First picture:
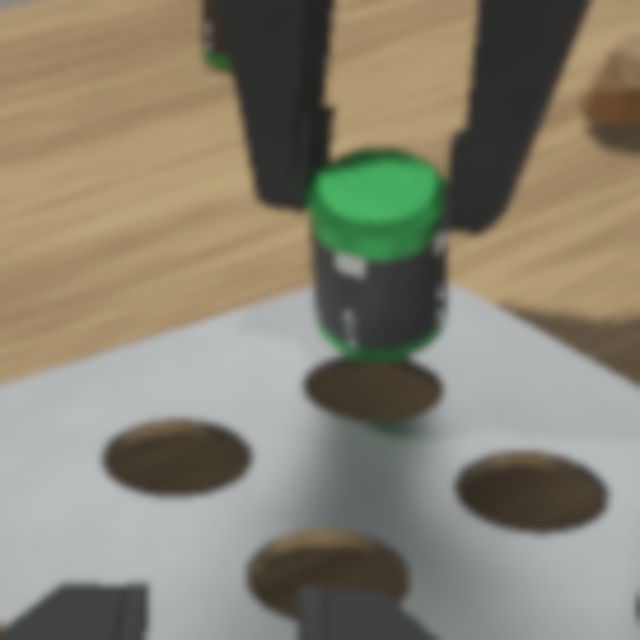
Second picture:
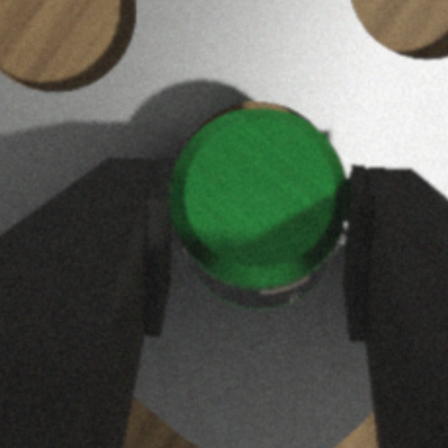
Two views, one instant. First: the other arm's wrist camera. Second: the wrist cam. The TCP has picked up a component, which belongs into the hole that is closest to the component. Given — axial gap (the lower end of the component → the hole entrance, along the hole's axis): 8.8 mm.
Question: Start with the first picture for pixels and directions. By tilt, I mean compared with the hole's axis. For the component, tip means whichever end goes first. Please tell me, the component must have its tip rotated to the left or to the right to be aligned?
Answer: To the left.

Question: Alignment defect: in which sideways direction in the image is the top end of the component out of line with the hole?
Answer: Left

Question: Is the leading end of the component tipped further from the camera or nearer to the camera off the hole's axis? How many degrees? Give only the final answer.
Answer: 16.8° further

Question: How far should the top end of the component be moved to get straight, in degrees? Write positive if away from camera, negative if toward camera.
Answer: +16.8°

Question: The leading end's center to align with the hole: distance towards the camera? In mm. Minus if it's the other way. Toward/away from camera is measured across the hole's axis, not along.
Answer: 7

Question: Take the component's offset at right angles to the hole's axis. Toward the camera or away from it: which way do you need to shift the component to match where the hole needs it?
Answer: Toward

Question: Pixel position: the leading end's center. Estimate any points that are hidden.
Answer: (381, 322)

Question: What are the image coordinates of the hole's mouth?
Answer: (373, 386)

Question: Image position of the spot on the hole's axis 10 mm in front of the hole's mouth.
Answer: (375, 334)

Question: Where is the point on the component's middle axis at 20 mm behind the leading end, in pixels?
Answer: (378, 234)

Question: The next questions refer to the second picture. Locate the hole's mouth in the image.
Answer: (258, 181)

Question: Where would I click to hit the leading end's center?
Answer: (260, 233)

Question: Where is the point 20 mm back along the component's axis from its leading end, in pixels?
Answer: (260, 208)

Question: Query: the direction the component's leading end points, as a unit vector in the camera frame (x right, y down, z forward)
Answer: [-0.04, 0.27, 0.96]

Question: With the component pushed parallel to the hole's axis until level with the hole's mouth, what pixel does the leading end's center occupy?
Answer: (260, 225)

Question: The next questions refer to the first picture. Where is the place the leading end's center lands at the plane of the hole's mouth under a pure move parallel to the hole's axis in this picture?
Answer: (379, 367)

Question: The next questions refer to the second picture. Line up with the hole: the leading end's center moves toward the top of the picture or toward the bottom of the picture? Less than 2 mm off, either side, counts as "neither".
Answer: up

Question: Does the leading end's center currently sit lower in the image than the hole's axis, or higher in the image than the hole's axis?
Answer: lower
